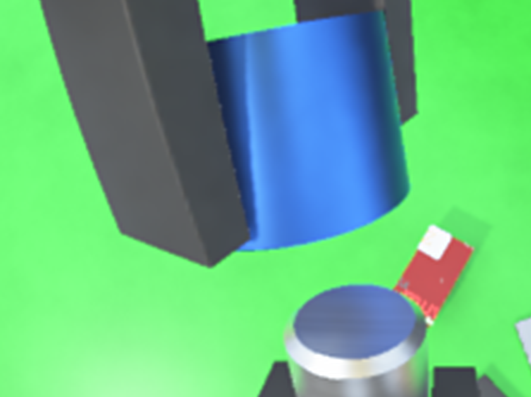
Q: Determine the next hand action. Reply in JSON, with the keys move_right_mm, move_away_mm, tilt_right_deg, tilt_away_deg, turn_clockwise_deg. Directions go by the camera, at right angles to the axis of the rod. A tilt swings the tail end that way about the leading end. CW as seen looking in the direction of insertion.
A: {"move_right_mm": 4.7, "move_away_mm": -11.2, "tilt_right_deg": 4, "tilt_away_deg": -10, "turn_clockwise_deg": 0}
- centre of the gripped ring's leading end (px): (295, 205)
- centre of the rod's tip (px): (353, 319)
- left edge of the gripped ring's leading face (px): (183, 224)
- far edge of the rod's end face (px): (346, 284)
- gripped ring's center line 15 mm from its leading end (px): (270, 77)

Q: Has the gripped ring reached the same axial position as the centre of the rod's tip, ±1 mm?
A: no
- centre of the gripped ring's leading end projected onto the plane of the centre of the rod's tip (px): (305, 268)
